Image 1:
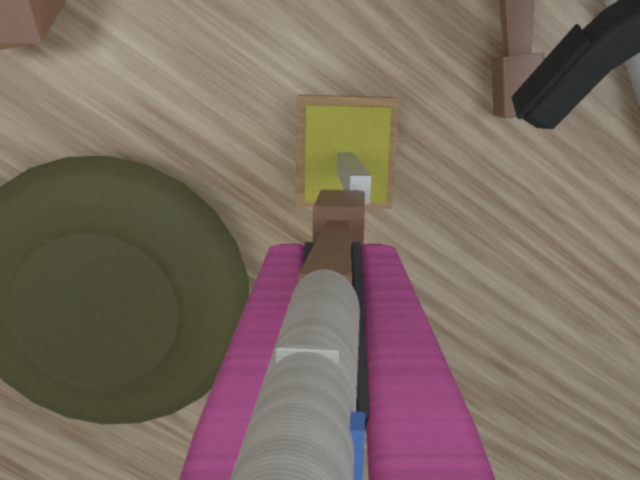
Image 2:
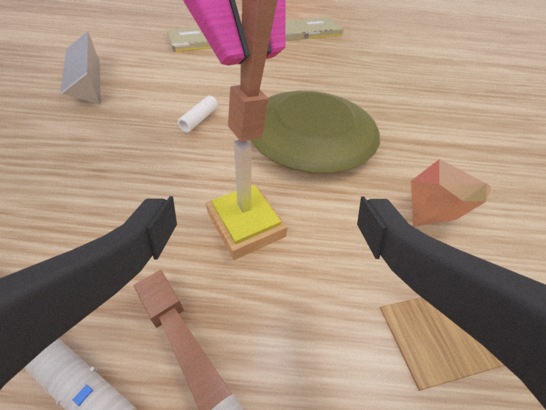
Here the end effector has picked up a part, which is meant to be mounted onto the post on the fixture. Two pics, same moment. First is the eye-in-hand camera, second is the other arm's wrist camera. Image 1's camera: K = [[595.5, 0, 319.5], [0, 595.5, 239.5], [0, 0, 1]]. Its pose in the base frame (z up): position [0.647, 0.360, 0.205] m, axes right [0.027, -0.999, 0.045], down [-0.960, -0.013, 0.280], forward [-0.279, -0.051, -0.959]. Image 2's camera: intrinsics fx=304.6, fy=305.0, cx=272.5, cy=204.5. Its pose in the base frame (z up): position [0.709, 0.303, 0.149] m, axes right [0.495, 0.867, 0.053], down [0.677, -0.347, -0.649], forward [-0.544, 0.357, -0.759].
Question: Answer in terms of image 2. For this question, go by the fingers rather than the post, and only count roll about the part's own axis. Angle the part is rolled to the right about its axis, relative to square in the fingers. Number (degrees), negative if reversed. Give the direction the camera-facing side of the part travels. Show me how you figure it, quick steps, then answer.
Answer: Across its leading end, its midline runs from (233, 134) to (255, 129)
Square in the fingers, that would run from (233, 134) to (255, 129)
So it's rolled about 0°
Answer: 0

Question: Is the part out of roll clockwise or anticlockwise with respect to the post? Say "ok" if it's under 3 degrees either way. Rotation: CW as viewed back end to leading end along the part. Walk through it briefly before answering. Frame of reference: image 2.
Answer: Across its leading end, its midline runs from (233, 134) to (255, 129)
Matched to the post, that would run from (233, 133) to (256, 129)
So it's rolled about 1° anticlockwise
Answer: ok

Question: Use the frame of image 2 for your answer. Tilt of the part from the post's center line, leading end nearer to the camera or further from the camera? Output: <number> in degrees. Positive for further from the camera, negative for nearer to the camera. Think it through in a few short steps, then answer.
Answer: Leading end at (244, 131)
30 mm back along its center line: (253, 56)
If it were straight, that would be at (243, 57)
The difference has a component of 2.2 px further from the camera
At about 1.32 px/mm, that's 2.2 / 1.32 = 1.7 mm
Its back end leans asin(1.7 / 30) = 3° that way, so its leading end points nearer to the camera
Answer: -3

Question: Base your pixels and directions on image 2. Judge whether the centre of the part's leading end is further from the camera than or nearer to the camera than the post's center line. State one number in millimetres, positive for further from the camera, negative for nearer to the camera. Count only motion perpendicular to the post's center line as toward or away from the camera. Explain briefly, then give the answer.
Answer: Image 2: leading end at (244, 131), post at (242, 144)
Image 1: leading end at (341, 215), post at (360, 190)
Let g be the gap along the axis, d the offset away from image 2's camera, and s the offset to the right in image 2
s ≈ 1.1 mm
In image 2 it looks 4.9 mm out along the axis: 0.78 g + 0.62 d = 4.9
In image 1 it looks -6.5 mm across the axis (right is positive): -0.83 d - 0.56 s = -6.5
Solving: g = 0.6 mm, d = 7.1 mm
Answer: 7.1

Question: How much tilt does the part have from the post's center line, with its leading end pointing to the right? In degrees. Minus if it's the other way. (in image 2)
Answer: -6
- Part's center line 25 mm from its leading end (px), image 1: (336, 247)
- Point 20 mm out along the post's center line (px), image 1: (371, 210)
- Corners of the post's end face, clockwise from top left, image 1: (350, 175), (371, 176), (369, 203), (349, 203)
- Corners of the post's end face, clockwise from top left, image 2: (233, 141), (244, 138), (251, 147), (240, 150)
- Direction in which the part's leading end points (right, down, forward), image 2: [-0.16, 0.69, 0.71]
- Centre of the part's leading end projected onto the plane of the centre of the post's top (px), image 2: (245, 133)
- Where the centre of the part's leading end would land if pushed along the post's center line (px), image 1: (341, 214)
